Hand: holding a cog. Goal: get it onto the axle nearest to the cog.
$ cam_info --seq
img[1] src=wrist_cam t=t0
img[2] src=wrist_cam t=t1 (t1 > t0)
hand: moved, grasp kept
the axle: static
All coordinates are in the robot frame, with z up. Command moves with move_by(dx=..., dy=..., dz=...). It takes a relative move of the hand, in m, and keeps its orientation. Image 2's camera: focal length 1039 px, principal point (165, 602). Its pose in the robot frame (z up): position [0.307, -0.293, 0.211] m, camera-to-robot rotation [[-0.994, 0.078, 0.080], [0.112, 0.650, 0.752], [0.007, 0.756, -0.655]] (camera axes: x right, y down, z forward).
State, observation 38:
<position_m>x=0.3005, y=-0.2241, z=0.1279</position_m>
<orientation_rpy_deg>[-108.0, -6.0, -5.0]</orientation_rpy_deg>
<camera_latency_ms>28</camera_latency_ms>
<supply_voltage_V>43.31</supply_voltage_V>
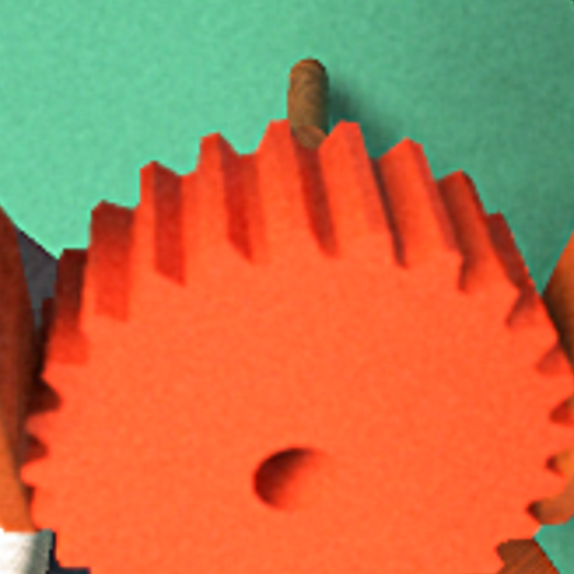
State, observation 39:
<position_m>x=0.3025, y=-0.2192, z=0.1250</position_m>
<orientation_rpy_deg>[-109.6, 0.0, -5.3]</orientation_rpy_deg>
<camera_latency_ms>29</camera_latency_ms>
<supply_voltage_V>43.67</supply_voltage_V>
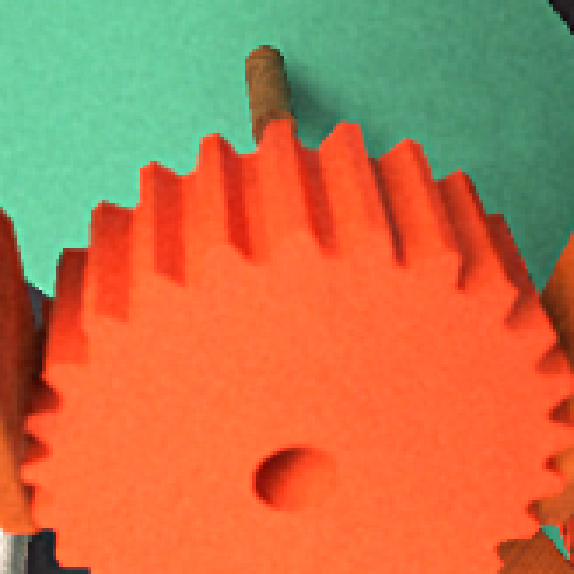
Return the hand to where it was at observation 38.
move_by(dx=-0.0020, dy=-0.0049, dz=0.0029)
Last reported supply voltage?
43.67 V
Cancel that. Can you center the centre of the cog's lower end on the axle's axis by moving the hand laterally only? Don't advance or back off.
move_by(dx=-0.0035, dy=0.0004, dz=0.0000)
